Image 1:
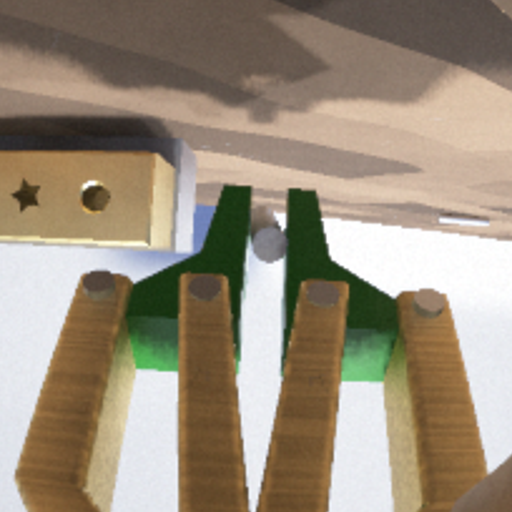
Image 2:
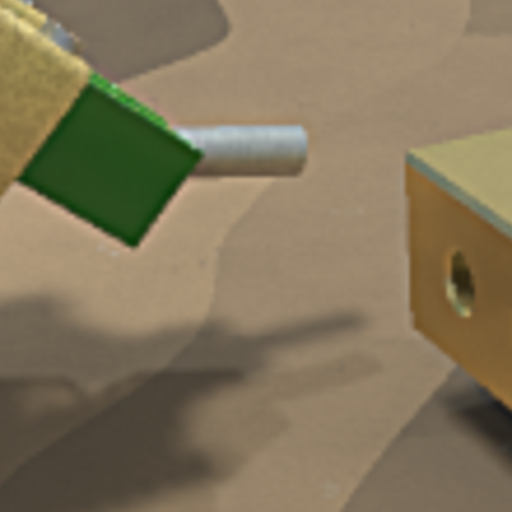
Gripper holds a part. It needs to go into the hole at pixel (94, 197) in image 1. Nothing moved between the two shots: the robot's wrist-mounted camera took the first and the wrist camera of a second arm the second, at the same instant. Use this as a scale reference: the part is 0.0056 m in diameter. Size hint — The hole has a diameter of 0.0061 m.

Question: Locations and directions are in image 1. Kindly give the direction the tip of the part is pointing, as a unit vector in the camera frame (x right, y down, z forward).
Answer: [-0.09, -0.22, 0.97]
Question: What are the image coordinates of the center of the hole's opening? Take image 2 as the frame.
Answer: (458, 282)
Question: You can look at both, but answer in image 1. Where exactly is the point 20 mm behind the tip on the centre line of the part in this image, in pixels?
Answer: (266, 233)
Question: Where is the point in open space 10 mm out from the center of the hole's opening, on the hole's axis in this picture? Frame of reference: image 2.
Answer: (368, 305)
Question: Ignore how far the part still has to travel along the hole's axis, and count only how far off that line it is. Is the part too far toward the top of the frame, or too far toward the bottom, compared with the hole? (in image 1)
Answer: Too far toward the bottom
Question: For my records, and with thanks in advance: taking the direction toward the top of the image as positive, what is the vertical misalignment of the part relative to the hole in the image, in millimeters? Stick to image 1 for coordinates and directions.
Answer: -5.1 mm
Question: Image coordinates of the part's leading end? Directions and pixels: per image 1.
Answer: (261, 218)
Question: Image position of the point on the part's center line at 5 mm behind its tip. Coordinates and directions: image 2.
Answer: (255, 151)
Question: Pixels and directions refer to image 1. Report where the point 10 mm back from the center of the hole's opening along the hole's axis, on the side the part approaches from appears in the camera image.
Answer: (80, 193)
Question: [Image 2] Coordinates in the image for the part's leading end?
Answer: (298, 150)
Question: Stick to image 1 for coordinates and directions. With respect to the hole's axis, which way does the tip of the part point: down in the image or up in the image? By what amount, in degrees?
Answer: 10 degrees up
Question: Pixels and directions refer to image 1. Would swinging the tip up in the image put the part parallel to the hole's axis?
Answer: No
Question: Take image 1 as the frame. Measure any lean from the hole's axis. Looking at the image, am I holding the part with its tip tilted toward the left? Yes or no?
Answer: Yes
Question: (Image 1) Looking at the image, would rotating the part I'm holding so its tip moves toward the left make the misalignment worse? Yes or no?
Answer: Yes
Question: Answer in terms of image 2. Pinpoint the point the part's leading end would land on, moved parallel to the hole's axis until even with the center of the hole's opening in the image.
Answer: (314, 146)
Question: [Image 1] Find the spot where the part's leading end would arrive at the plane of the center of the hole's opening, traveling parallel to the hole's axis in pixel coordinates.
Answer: (261, 219)
